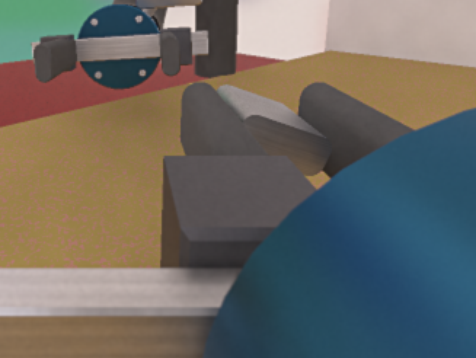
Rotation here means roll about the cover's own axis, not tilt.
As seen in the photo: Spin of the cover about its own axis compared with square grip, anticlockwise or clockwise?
Clockwise
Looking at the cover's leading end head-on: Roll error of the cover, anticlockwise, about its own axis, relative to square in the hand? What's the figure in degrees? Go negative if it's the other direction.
19
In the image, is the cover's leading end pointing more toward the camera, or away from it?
Away
